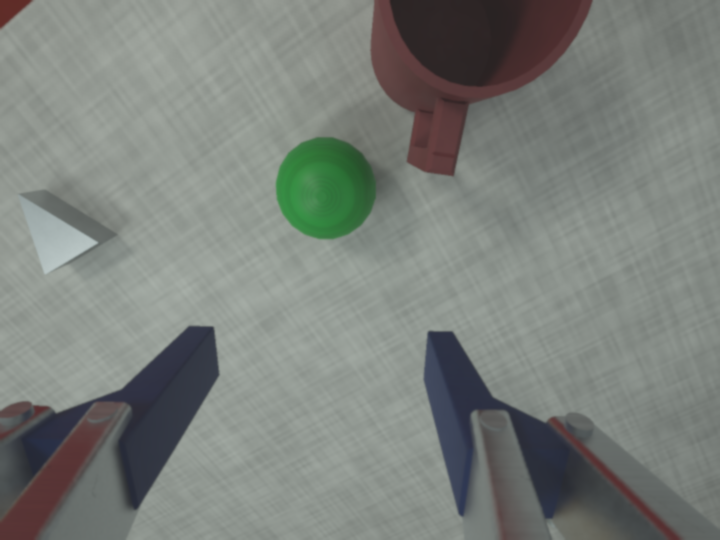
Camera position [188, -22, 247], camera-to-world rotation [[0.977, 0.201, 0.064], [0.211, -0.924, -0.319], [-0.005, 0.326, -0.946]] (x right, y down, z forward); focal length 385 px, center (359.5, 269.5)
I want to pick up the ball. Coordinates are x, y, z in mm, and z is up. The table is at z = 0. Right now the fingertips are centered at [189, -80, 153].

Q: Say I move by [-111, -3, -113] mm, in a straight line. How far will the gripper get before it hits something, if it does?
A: All the way

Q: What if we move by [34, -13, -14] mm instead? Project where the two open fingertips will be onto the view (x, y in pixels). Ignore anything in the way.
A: [331, 382] and [506, 385]

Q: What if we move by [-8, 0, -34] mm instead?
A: [229, 298] and [390, 302]

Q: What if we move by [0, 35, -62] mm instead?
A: [279, 196] and [424, 200]

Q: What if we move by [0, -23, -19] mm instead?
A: [230, 380] and [398, 383]
